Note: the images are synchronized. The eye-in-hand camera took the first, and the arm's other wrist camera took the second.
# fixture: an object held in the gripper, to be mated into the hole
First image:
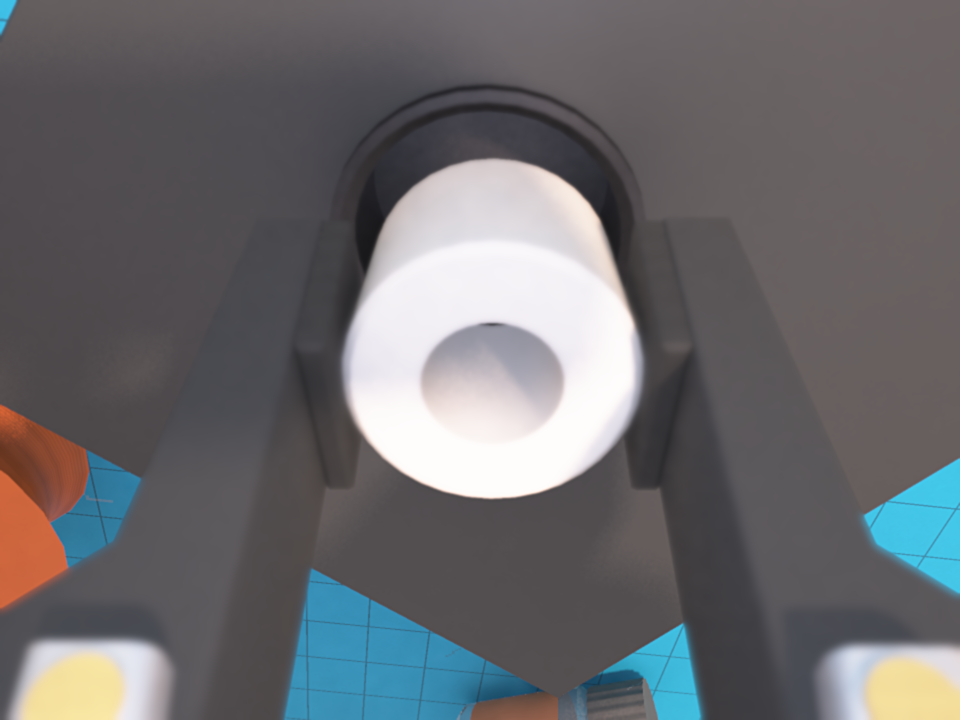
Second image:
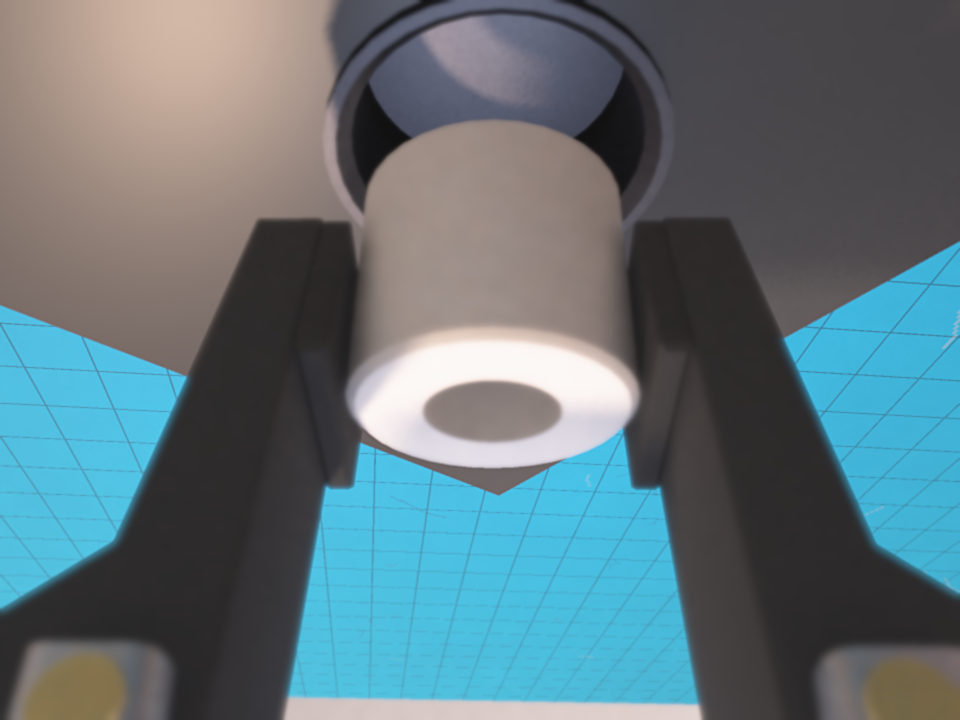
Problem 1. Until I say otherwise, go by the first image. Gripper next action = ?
Tilt the object's back end 6 degrees away from the viewer, pivoting on its leading end. Then push it straight in.
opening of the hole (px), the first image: (486, 248)
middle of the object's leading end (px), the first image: (492, 275)
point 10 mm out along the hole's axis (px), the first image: (484, 294)
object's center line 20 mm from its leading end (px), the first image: (492, 373)
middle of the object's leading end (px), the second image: (492, 215)
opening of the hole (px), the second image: (498, 159)
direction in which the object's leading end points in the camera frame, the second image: [0.01, -0.86, 0.51]
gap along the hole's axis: 7.4 mm
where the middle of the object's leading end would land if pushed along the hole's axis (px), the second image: (491, 165)
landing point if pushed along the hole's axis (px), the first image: (493, 242)
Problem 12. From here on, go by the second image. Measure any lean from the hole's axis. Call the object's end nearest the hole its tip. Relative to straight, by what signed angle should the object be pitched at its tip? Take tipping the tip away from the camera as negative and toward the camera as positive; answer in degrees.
-6°
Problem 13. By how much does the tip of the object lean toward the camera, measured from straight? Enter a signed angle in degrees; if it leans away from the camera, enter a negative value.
6°
